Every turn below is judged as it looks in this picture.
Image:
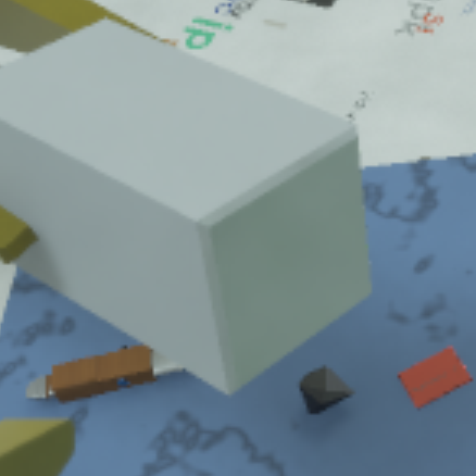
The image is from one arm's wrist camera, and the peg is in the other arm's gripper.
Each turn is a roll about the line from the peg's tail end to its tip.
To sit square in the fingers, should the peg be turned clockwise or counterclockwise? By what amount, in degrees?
Counterclockwise, 17°
